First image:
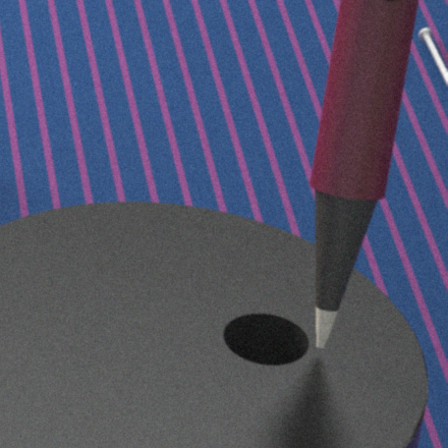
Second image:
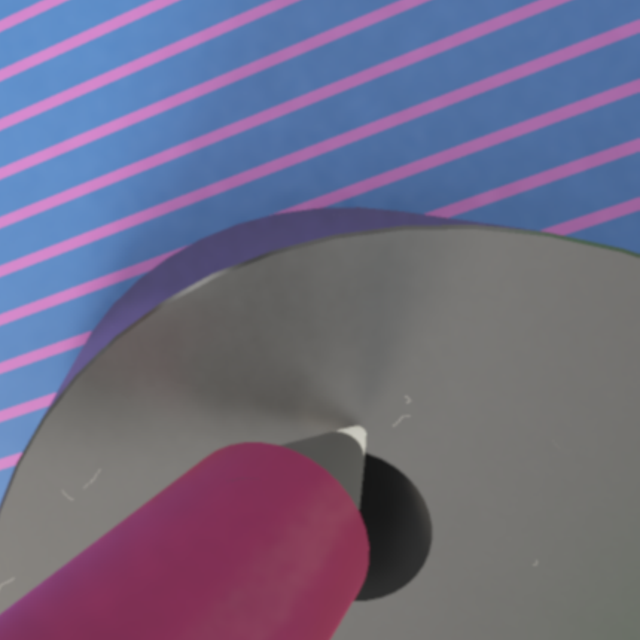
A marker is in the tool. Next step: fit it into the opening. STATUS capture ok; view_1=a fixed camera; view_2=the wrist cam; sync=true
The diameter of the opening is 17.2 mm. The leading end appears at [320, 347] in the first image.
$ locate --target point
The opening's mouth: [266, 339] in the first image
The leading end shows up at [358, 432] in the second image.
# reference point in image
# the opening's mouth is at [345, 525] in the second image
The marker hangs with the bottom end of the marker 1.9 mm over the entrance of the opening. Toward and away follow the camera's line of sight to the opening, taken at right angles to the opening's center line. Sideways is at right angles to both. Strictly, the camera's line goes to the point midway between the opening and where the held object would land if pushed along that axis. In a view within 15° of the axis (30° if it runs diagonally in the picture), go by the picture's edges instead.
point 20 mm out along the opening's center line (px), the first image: [278, 257]
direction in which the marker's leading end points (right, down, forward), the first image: [-0.13, 0.97, 0.21]
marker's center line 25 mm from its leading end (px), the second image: [293, 504]
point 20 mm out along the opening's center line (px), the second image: [383, 604]
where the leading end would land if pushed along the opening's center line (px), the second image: [355, 428]
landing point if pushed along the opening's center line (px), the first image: [319, 354]

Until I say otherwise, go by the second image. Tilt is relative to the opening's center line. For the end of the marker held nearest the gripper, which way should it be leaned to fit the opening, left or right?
right

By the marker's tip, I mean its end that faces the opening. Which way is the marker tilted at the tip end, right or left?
Right

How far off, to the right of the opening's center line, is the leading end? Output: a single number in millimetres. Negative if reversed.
6.1

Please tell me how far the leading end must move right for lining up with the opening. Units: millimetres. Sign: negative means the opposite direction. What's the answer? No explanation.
-6.1

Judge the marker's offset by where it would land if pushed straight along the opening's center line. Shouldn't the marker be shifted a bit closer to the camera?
No

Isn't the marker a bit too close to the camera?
Yes

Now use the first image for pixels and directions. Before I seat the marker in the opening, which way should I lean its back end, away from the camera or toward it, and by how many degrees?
Toward the camera, by 21 degrees.

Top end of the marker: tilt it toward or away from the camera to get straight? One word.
toward
